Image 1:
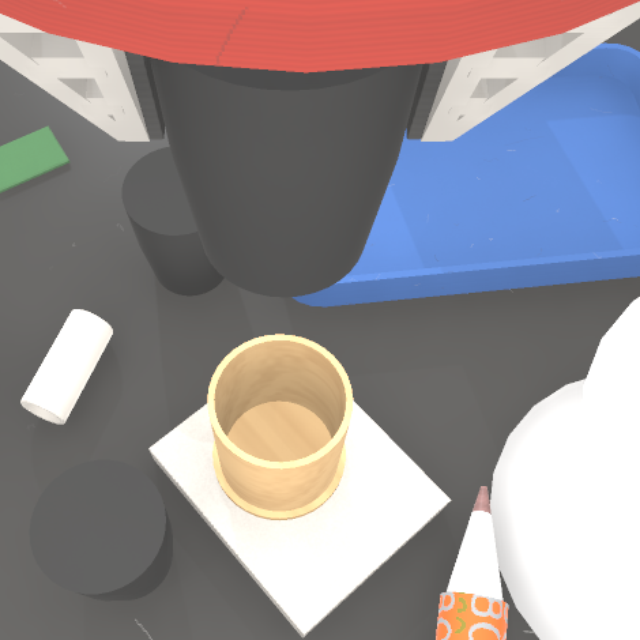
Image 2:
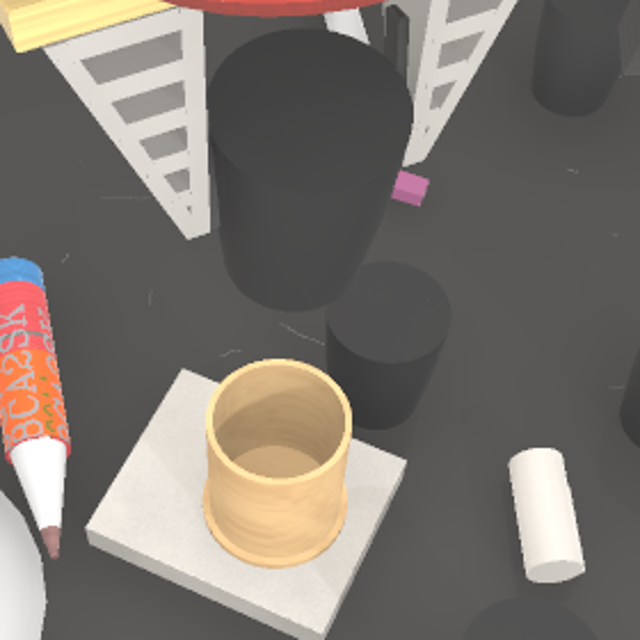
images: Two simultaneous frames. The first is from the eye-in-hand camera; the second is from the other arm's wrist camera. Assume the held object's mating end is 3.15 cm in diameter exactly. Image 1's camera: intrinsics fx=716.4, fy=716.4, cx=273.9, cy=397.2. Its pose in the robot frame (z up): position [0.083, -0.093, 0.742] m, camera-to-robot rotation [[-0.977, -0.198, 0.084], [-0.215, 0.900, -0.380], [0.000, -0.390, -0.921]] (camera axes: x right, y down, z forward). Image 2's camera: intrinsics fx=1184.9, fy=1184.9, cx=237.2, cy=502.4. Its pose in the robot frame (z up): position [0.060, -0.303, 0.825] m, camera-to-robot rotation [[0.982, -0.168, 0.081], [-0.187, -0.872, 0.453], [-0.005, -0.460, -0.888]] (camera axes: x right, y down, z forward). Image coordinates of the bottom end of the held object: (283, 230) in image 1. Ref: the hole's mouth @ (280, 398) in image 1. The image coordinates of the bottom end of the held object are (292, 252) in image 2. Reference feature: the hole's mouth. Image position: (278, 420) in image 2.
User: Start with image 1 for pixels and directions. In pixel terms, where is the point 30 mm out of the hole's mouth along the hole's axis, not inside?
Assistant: (281, 341)
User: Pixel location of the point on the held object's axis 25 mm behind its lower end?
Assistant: (285, 99)
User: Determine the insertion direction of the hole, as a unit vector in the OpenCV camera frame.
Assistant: [0.00, 0.39, 0.92]
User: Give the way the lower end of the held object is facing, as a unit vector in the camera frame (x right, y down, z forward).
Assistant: [0.00, 0.47, 0.88]
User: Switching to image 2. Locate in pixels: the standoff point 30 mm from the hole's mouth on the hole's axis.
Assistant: (282, 348)
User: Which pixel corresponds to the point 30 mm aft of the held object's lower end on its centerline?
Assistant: (304, 148)
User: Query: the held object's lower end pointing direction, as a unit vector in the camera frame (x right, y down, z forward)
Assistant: [-0.03, 0.39, 0.92]
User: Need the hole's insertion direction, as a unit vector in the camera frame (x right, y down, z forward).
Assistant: [0.01, 0.46, 0.89]
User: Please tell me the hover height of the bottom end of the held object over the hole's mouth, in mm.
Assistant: 64 mm
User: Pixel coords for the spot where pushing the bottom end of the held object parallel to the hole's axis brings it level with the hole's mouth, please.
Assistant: (282, 427)
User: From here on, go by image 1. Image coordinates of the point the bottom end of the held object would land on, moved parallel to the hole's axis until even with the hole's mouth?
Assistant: (280, 390)
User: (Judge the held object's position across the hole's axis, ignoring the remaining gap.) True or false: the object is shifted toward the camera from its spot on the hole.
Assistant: False
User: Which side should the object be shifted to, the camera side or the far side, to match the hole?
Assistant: The camera side, 2 mm.
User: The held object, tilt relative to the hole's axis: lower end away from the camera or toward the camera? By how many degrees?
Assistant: Toward, 5 degrees
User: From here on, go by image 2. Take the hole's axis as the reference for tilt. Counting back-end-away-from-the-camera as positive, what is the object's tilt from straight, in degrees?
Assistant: -5 degrees
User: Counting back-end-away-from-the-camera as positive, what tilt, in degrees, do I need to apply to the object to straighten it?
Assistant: 5 degrees
